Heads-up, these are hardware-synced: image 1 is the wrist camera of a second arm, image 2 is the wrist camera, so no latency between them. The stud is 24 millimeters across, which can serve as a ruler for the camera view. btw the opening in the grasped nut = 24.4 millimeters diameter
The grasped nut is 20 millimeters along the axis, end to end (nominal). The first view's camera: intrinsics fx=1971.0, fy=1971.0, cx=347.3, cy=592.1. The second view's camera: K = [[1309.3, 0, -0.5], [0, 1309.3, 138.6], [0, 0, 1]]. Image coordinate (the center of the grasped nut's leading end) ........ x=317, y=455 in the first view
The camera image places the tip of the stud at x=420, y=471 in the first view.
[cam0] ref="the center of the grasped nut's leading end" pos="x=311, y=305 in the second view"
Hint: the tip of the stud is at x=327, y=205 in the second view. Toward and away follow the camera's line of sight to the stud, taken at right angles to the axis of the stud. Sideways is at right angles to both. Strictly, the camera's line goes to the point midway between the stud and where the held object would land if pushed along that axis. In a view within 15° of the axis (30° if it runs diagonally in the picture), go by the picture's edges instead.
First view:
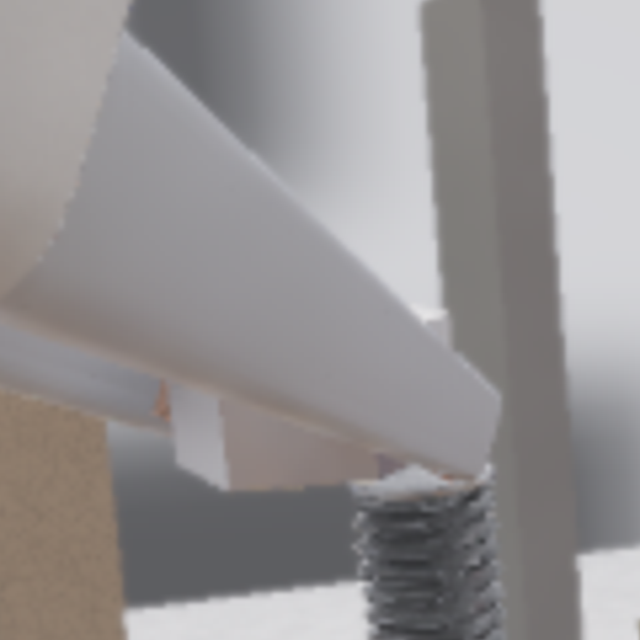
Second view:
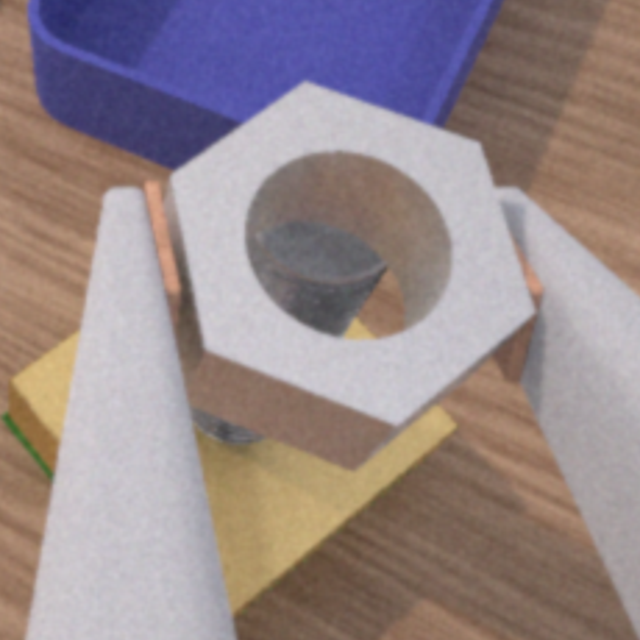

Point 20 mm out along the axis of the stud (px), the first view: x=409, y=348
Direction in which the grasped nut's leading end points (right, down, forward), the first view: [0.10, 0.95, 0.30]
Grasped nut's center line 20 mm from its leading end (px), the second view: x=347, y=243
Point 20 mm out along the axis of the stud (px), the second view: x=361, y=138
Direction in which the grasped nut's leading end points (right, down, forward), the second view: [0.00, 0.48, 0.88]
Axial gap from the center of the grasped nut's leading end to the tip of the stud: 6.4 mm
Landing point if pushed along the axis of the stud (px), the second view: x=302, y=322
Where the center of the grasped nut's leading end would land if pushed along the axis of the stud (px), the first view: x=321, y=495
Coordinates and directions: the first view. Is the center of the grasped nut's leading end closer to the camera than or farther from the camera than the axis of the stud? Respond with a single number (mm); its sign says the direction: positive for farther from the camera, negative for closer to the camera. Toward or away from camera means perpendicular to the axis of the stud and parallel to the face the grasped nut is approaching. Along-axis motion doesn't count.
-9.3
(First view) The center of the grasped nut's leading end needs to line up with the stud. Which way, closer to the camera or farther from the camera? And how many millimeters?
Farther, 9.3 mm
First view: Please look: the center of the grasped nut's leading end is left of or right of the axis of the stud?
Left
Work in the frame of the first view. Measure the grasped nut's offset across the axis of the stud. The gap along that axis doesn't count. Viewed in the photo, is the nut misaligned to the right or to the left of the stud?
Left
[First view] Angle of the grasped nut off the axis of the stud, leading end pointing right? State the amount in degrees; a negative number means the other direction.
0
